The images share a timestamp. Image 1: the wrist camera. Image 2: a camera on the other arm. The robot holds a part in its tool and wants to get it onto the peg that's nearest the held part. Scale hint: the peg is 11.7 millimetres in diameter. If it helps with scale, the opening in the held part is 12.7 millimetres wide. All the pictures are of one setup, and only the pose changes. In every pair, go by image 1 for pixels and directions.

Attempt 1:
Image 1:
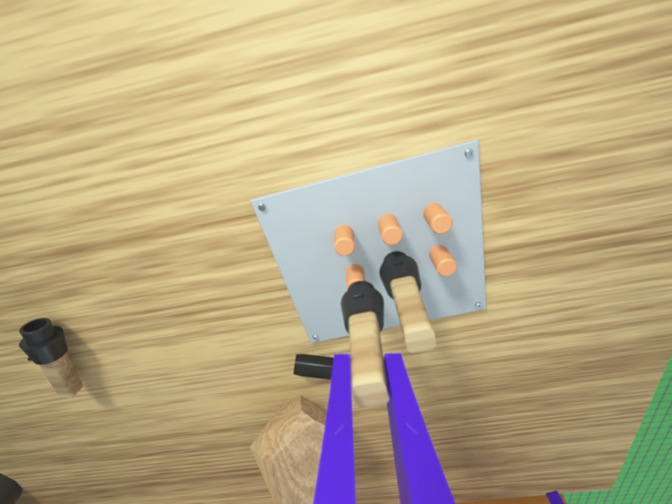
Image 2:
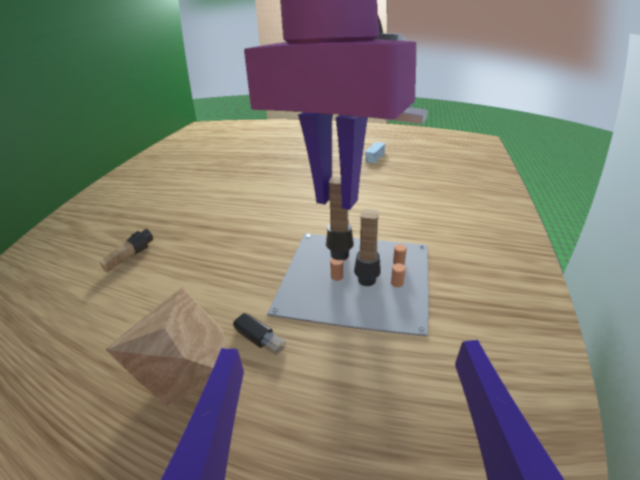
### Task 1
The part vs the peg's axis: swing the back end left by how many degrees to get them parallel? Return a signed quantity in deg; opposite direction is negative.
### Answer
0

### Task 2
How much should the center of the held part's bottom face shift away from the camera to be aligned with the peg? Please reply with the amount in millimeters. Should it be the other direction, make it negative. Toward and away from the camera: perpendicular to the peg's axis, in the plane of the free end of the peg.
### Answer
1

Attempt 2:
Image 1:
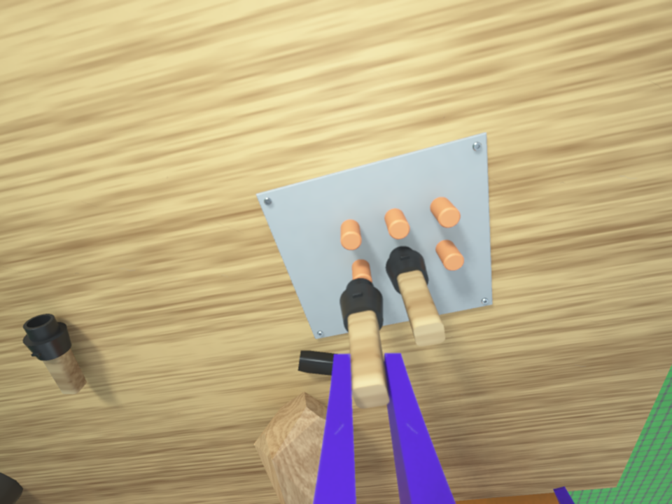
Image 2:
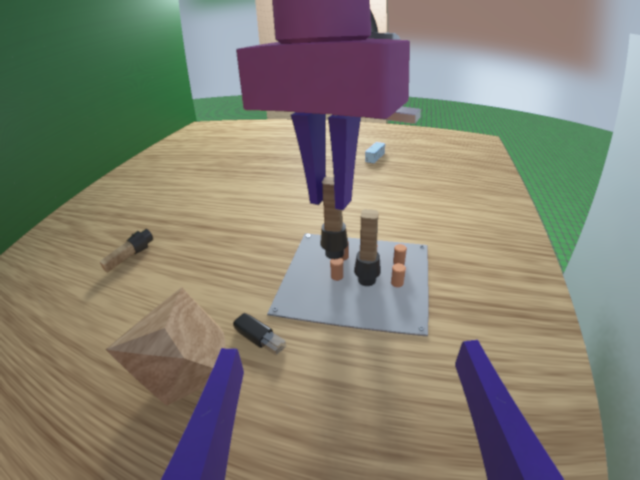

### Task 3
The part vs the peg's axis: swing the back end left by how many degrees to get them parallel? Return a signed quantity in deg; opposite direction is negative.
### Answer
0

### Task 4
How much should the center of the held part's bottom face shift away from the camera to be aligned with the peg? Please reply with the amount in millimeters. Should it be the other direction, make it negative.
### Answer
0

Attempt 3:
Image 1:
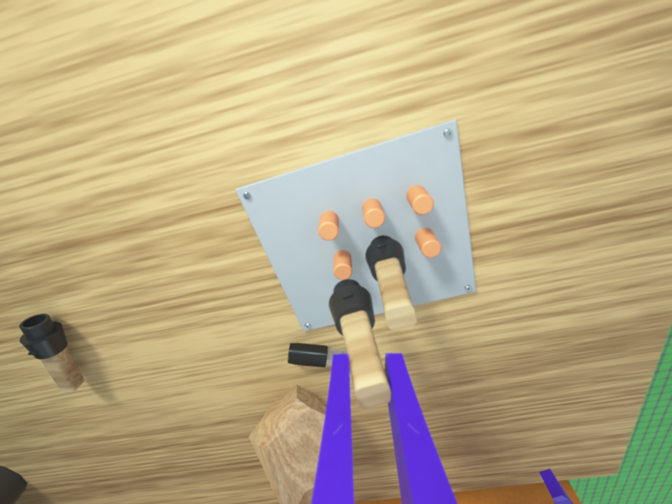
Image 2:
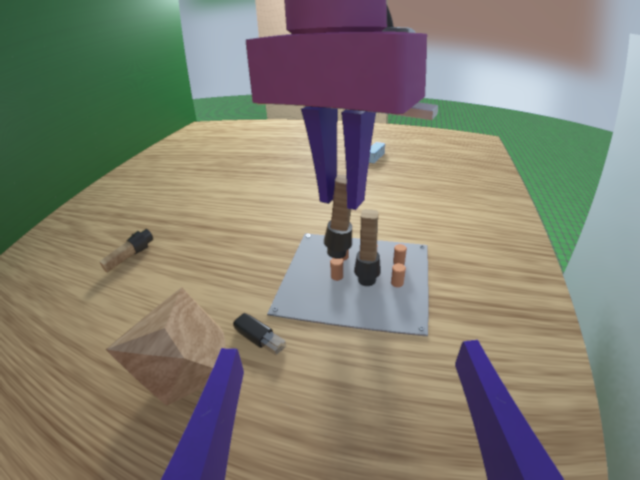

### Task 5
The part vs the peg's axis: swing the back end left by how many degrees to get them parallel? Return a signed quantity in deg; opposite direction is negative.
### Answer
7

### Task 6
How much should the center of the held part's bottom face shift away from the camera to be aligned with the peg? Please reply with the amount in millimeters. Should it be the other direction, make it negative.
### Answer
-4

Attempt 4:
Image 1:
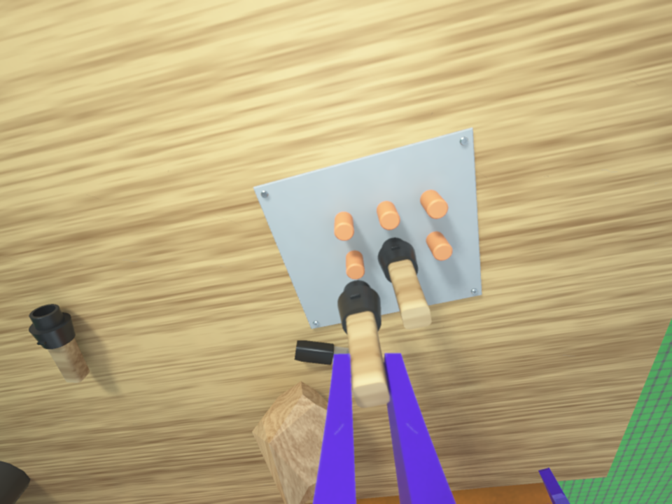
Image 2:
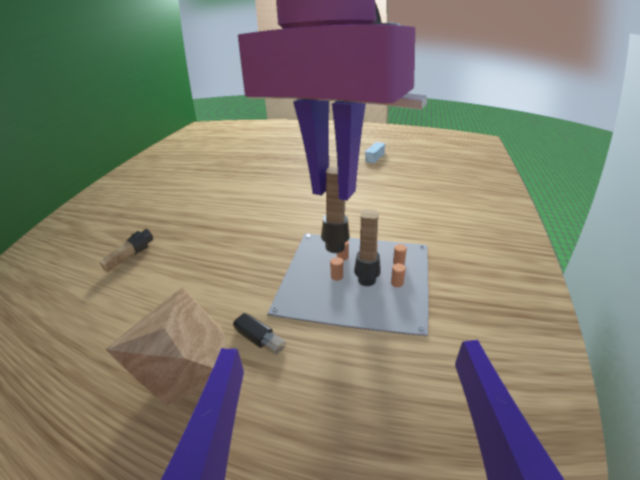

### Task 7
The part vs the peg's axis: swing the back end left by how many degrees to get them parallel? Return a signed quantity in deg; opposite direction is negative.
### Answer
2

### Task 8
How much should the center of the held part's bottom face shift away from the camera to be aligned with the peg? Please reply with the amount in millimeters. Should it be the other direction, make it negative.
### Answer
-3

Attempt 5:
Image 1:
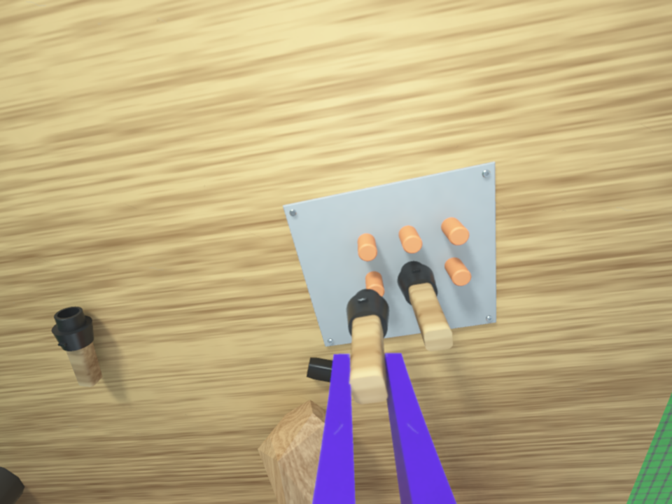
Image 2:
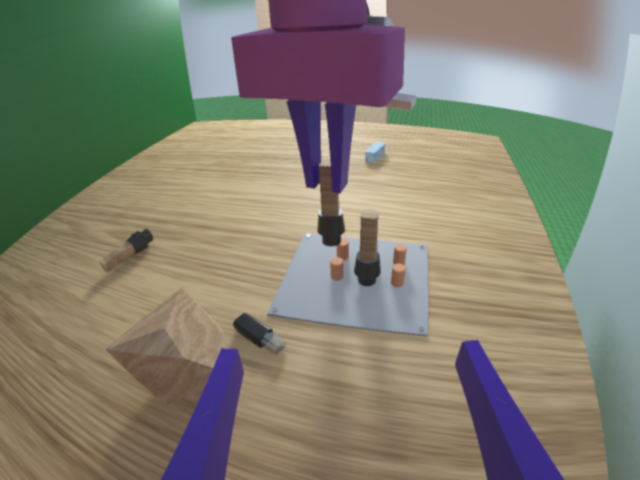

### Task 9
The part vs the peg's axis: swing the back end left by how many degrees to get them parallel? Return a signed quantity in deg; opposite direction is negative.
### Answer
-2

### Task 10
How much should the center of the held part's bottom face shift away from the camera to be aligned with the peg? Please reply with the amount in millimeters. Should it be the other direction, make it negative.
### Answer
5
